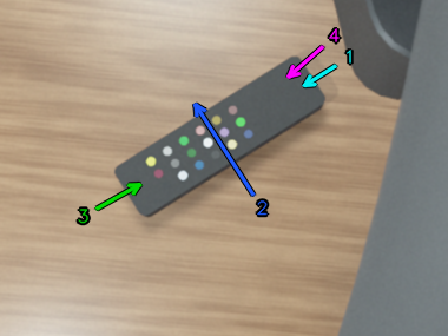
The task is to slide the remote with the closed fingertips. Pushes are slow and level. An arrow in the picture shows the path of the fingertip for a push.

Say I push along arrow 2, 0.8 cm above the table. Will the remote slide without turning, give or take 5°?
No.
